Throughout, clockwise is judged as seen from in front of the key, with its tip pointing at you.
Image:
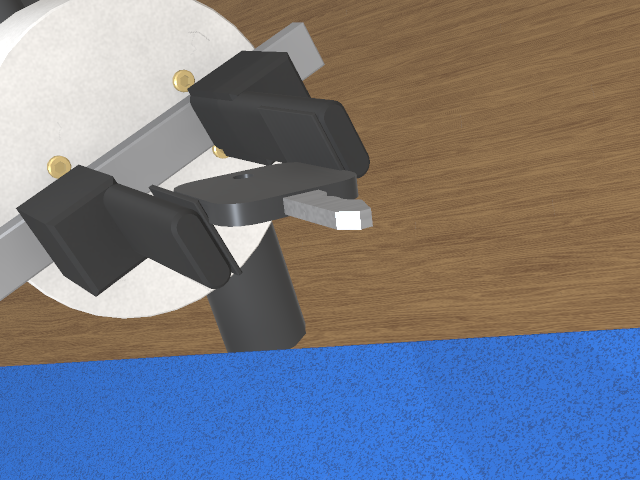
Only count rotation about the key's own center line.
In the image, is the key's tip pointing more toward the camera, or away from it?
toward

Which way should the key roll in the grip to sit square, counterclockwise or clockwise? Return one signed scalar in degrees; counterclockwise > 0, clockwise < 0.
24

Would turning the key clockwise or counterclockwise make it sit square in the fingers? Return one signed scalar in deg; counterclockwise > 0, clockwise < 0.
24
